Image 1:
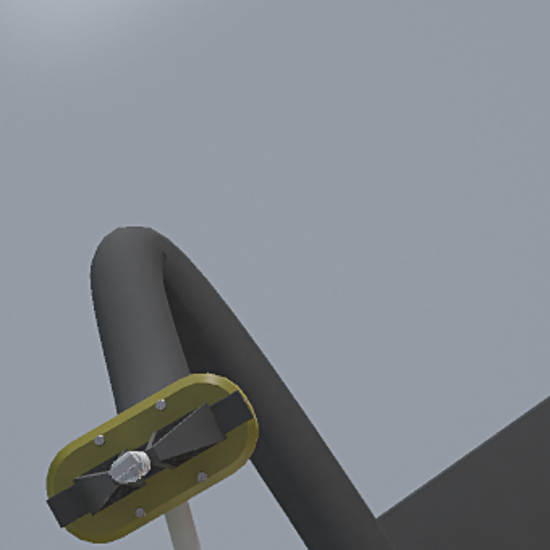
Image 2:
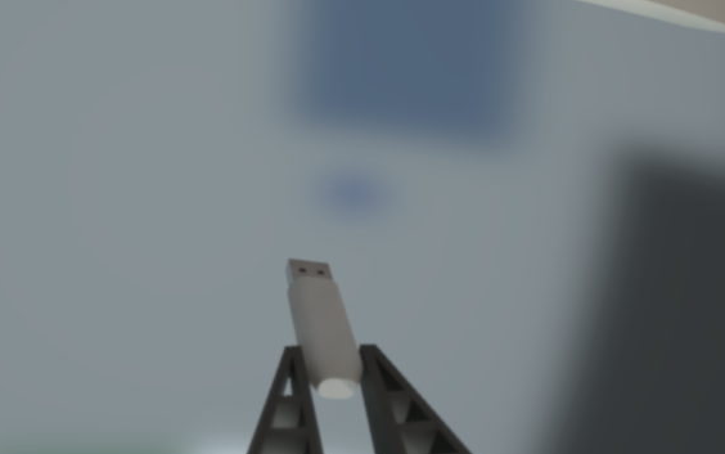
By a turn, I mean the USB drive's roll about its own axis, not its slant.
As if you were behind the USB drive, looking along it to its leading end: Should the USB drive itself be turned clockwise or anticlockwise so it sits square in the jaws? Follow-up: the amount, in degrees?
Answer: 8.6 degrees anticlockwise
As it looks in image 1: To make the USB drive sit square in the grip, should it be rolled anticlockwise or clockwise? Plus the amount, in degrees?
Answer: 8.6 degrees clockwise
